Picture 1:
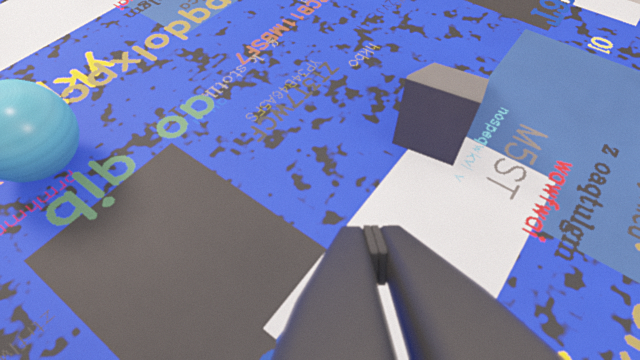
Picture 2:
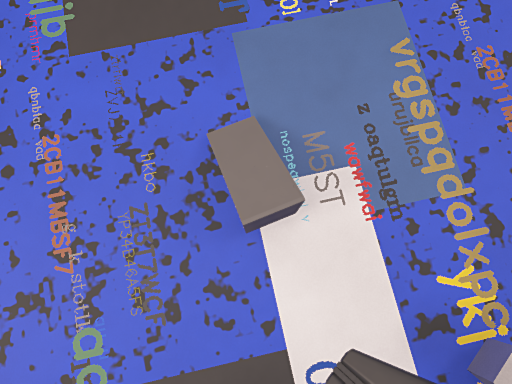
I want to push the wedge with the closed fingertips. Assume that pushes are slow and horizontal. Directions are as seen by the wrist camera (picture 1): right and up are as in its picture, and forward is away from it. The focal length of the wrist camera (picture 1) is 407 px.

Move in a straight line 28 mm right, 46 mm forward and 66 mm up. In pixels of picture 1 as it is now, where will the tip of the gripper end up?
(422, 68)

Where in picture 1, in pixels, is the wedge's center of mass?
(443, 103)

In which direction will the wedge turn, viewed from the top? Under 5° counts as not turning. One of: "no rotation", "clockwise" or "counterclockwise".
clockwise
